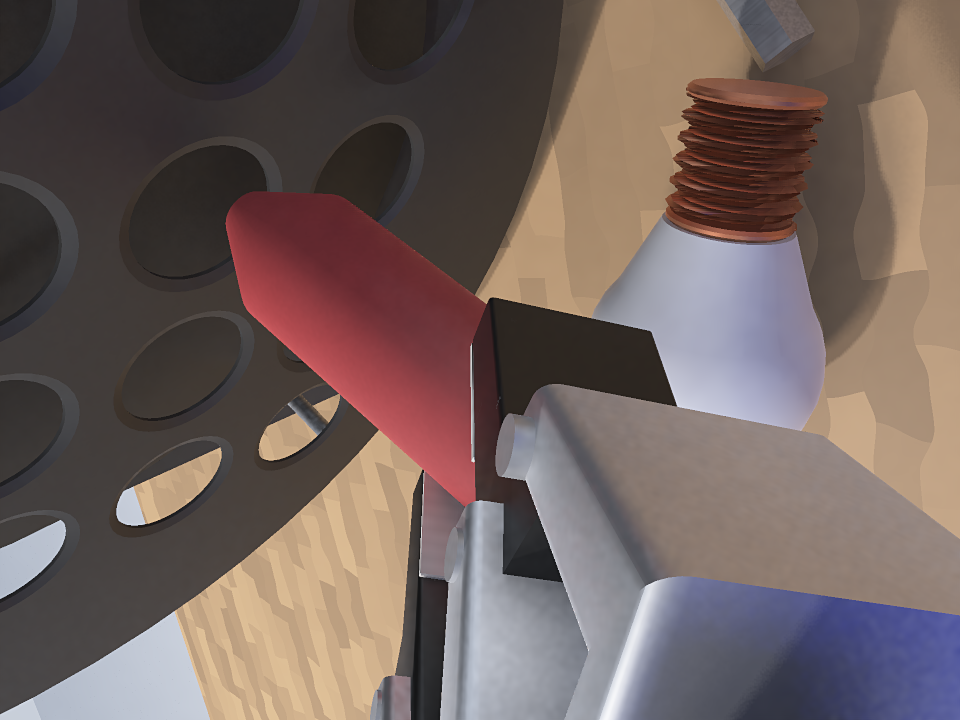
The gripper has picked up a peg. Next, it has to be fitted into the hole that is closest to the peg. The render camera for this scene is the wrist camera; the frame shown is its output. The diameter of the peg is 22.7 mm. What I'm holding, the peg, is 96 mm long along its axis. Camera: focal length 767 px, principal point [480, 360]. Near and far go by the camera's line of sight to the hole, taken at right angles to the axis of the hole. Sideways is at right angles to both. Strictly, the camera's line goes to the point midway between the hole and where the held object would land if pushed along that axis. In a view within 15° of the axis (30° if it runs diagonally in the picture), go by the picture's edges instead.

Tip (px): [249, 215]
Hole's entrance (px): [206, 218]
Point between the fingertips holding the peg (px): [519, 422]
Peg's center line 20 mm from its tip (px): [331, 283]
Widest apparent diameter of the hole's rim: 158 px
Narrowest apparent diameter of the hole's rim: 113 px
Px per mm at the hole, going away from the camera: 4.4
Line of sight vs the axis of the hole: 48 degrees
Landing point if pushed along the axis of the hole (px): [221, 189]

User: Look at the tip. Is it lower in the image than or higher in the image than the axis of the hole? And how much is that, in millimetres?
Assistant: Higher, 5.0 mm

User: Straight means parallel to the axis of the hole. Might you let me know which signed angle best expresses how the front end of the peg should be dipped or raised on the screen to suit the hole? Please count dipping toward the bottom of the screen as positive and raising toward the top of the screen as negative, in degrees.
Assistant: -3°

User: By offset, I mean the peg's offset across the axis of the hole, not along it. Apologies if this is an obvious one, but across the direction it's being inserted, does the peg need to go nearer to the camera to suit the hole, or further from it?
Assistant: further

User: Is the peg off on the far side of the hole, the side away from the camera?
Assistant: No

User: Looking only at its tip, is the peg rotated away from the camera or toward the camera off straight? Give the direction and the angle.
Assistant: Away from the camera, 2°

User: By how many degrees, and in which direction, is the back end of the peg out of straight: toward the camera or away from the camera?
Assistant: 2°, toward the camera
